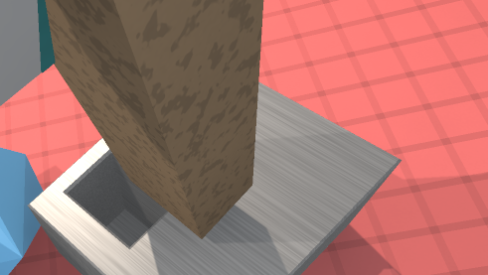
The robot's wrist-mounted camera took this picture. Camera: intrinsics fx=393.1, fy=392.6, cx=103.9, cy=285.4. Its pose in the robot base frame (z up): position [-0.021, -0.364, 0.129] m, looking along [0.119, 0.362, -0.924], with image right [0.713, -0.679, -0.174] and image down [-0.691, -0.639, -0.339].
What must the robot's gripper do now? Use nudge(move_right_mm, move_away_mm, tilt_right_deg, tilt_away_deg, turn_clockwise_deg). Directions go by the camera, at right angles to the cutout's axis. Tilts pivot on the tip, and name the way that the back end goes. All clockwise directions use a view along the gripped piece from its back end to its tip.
nudge(-19.3, 3.2, 10, 10, -1)
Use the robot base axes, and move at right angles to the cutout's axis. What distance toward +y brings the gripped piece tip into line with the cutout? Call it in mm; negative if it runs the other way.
15
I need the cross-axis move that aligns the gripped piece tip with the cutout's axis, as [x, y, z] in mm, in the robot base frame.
[-12.5, 15.1, 0.0]
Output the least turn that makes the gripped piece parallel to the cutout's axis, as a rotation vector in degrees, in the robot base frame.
[-1, 14, 0]
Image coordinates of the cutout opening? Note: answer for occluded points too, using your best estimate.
(119, 195)
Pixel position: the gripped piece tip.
(188, 182)
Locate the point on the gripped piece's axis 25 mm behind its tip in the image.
(173, 135)
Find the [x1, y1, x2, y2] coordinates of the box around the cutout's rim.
[66, 150, 177, 245]
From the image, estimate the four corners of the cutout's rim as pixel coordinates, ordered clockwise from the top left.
(66, 191), (111, 150), (177, 200), (129, 245)
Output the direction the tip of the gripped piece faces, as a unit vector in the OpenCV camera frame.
[0.33, 0.15, 0.93]
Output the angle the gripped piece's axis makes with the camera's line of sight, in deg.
24
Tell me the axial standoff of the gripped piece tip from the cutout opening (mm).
6
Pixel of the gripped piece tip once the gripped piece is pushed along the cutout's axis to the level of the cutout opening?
(187, 196)
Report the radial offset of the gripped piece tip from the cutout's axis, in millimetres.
20
